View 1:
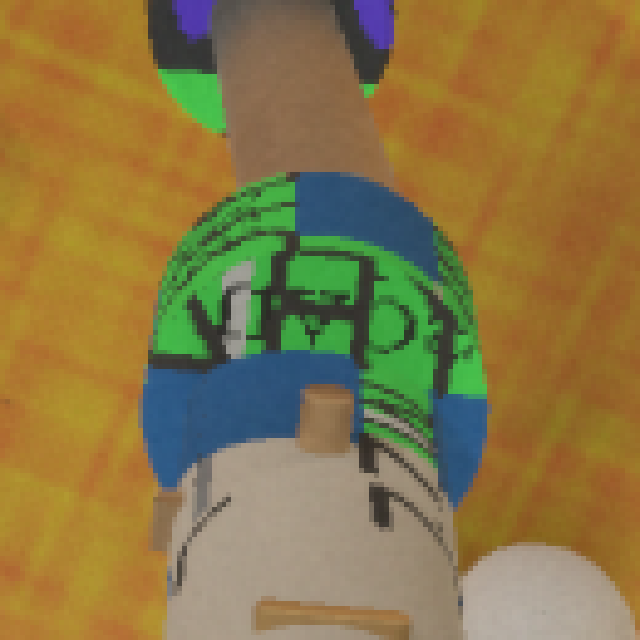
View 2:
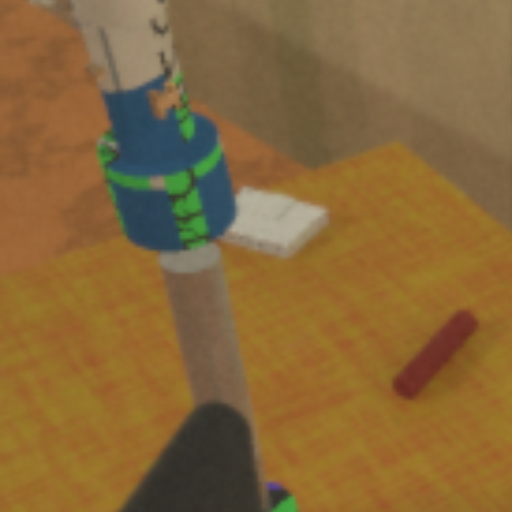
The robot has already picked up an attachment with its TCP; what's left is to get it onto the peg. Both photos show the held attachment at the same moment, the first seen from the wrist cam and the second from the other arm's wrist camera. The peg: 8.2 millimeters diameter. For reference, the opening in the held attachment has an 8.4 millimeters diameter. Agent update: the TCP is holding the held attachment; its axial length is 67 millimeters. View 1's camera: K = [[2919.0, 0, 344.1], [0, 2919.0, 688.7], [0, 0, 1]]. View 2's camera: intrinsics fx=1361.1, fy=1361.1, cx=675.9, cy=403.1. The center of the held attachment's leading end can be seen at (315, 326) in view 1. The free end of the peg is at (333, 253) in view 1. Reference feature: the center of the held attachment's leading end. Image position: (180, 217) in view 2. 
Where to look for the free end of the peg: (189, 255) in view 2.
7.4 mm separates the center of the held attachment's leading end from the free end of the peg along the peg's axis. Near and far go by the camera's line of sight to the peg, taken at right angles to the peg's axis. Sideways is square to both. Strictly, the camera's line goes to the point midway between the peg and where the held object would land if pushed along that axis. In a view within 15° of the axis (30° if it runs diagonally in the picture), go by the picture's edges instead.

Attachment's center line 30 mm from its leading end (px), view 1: (314, 585)
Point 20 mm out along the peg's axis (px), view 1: (370, 389)
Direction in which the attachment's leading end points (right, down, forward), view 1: [-0.01, -0.43, 0.90]
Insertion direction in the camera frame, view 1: [-0.08, -0.42, 0.90]
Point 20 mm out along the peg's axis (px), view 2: (161, 126)
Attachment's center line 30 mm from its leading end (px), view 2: (122, 13)
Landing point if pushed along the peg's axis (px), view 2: (190, 263)
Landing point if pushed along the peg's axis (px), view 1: (304, 278)
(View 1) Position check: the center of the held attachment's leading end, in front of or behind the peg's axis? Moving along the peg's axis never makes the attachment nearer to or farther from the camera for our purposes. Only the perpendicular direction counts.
Behind
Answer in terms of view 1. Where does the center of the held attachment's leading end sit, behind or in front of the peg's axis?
Behind
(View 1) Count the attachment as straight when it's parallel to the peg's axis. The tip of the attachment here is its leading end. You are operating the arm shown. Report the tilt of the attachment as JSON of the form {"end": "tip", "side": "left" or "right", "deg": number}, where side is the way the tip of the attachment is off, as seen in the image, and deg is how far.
{"end": "tip", "side": "right", "deg": 4}
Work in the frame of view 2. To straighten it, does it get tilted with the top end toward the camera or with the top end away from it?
Top away
